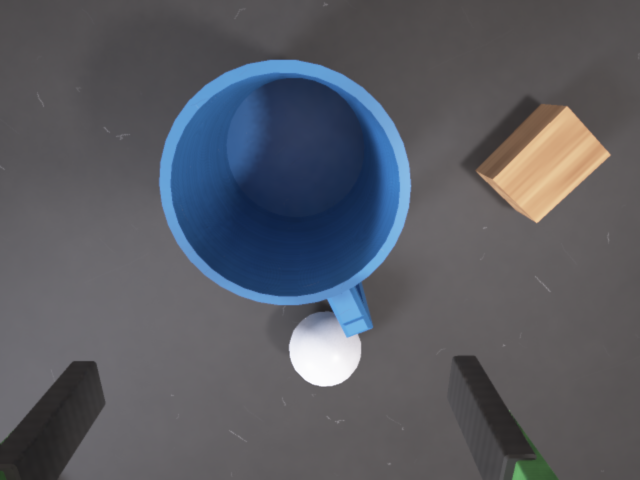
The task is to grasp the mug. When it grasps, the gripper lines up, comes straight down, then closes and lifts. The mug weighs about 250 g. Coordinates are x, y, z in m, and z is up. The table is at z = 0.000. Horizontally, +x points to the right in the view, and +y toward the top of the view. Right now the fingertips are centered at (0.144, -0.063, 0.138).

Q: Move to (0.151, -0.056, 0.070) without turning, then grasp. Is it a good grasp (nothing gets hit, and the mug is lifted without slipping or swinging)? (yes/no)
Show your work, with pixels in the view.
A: Open fingertips: (189, 261) and (416, 258)
Their height above the table: 0.070 m
Way in: clear.
The fingers overlap it by 0.029 m from their tips.
Width at the pads: 0.050 m
Once gripped, the pads press on it head-on.
Weight: about 250 g
Center of mass: (298, 176), 0.031 m horizontally from the middle of where it's gripped
The pads can hold that.
Answer: yes
